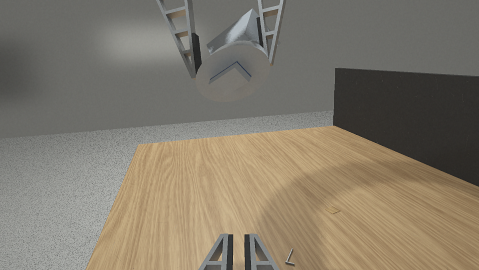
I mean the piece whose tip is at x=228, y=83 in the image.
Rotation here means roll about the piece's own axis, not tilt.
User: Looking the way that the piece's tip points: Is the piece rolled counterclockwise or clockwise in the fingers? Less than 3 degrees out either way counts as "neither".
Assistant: Clockwise

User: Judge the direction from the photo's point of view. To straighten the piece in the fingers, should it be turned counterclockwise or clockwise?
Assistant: Clockwise
